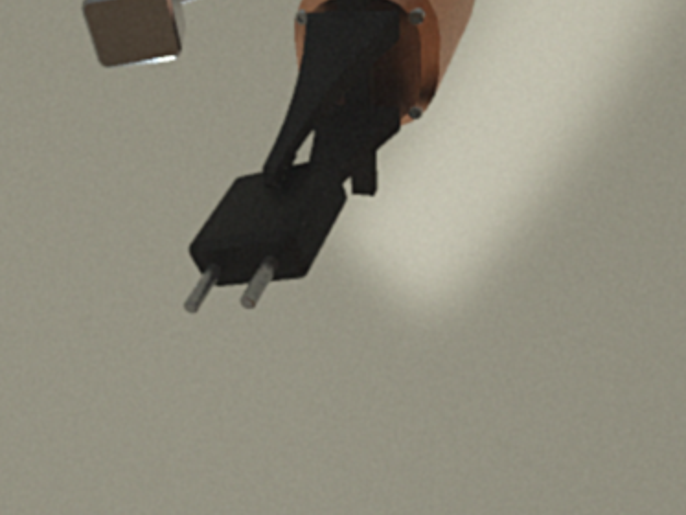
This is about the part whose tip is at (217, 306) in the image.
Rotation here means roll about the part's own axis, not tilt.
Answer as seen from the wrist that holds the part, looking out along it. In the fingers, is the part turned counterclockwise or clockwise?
clockwise
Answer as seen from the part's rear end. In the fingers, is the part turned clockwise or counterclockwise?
clockwise
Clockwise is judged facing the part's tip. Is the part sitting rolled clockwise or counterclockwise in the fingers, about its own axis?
counterclockwise
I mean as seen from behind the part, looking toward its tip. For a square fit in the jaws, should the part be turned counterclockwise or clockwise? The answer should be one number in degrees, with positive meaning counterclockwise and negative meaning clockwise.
18
